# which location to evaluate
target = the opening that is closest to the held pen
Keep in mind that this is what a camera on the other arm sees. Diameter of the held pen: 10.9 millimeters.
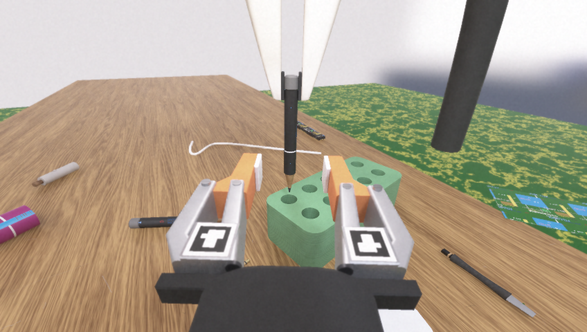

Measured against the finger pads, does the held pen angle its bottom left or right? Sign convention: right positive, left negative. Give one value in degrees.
0

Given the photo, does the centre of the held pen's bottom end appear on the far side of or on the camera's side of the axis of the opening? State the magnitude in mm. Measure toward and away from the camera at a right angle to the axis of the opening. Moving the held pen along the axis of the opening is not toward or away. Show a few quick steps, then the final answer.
Bottom at (289, 192), opening at (288, 199)
Gap along the axis ≈ 6.8 mm
Pushed straight in, it lands at (289, 197)
Its miss has a component of 1.2 px away from the camera
Scale that way ≈ 0.59 px/mm
Offset = 1.2 / 0.59 = 2.0 mm
So: 2.0 mm to the far side

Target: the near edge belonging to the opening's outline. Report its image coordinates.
(288, 204)

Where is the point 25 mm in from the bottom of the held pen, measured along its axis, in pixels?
(289, 169)

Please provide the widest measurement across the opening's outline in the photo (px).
17

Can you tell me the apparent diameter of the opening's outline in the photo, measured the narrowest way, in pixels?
10

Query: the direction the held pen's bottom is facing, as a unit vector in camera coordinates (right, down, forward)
[-0.02, 0.89, 0.46]

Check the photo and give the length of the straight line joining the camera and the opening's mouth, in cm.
23.9 cm

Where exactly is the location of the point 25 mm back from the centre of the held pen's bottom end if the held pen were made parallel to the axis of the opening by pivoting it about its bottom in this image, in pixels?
(289, 169)

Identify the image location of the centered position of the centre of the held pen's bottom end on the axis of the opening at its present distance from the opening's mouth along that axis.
(288, 193)
